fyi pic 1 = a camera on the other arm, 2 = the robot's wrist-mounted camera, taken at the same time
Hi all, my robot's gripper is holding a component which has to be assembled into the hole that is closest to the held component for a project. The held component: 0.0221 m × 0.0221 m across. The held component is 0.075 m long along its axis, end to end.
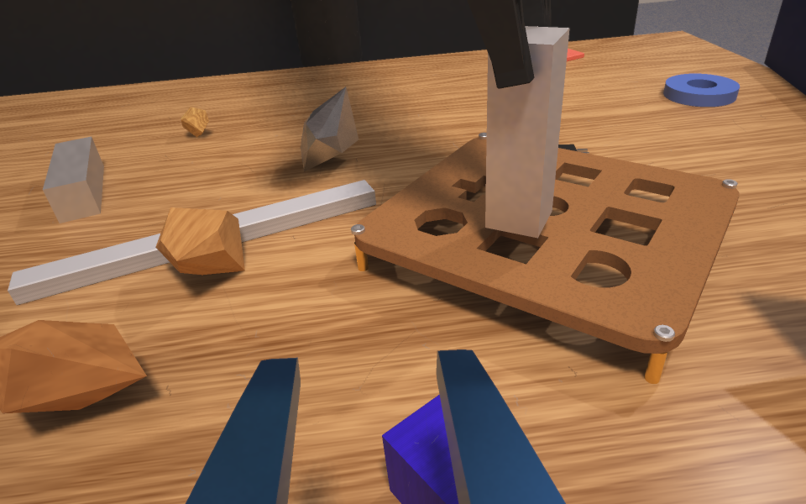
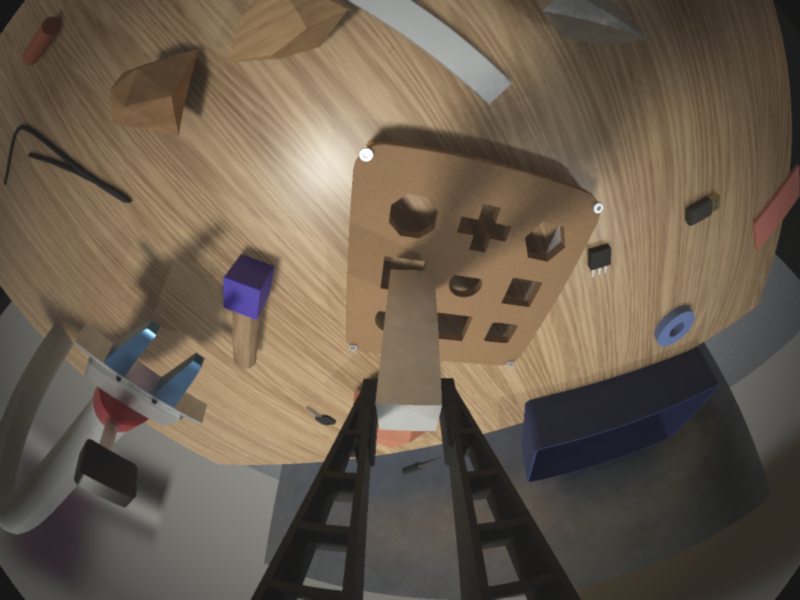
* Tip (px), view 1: [519, 219]
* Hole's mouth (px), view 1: [512, 242]
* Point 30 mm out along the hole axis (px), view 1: [516, 179]
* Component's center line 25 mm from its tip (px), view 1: [522, 165]
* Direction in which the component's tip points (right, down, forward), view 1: [0.07, 0.82, 0.57]
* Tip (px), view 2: [411, 287]
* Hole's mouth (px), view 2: [402, 275]
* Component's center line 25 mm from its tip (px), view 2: [411, 321]
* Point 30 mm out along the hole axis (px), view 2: [400, 314]
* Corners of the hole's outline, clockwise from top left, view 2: [384, 256], [426, 261], [419, 293], [380, 288]
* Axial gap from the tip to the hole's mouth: 8.8 mm
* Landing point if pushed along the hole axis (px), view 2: [412, 276]
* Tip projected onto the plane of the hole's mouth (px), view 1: [518, 236]
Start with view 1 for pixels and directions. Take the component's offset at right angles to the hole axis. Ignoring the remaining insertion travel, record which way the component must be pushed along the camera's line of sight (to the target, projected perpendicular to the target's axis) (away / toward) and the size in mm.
Toward, 4.9 mm
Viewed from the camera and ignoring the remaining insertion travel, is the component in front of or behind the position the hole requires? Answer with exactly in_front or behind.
behind
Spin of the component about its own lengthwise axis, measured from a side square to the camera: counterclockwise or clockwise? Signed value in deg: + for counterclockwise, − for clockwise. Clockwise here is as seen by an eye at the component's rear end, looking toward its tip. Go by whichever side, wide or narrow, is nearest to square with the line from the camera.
-15
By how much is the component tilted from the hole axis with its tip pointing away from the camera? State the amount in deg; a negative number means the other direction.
1
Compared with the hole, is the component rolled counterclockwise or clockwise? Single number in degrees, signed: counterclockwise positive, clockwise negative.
8
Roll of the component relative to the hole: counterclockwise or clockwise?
Counterclockwise
